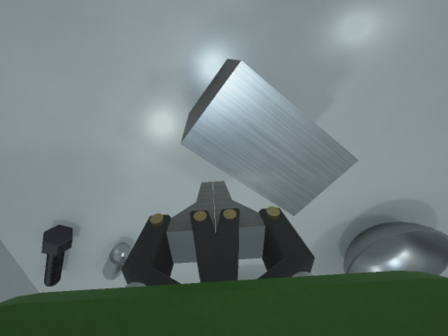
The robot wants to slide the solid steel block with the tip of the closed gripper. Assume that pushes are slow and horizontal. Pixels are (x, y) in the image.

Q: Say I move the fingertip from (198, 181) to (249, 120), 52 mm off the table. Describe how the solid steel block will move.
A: It slides, and turns clockwise by about 40° (seen from above).
